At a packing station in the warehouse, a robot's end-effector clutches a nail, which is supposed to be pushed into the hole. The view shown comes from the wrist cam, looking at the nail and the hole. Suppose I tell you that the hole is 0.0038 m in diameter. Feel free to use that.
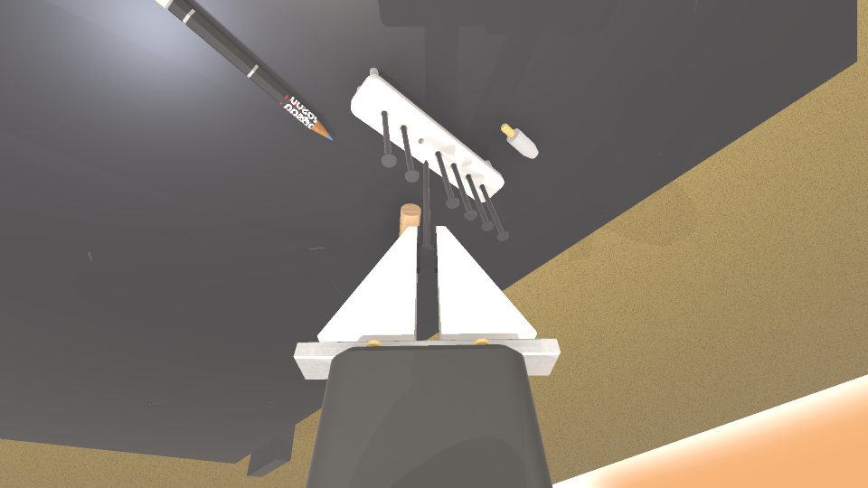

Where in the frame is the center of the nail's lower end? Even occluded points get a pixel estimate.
(426, 160)

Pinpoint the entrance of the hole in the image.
(421, 141)

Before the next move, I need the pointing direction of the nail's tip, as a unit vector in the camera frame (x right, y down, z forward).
[-0.02, -0.69, 0.72]

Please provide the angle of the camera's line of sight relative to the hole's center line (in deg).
28°

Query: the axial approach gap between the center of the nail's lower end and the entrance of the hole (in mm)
7.9 mm

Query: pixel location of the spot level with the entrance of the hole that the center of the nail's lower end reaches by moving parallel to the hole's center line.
(424, 153)

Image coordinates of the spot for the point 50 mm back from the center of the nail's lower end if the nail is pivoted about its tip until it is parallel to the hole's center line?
(438, 209)

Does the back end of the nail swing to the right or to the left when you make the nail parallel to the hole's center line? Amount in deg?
right, 7°

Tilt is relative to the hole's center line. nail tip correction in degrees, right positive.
-7

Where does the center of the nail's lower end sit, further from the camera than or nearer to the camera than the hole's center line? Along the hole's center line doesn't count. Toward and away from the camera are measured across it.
further

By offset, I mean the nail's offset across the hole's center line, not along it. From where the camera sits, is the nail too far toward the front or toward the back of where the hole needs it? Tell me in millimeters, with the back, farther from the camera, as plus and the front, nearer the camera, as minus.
+8.3 mm

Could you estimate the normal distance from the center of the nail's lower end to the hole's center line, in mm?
8.3 mm
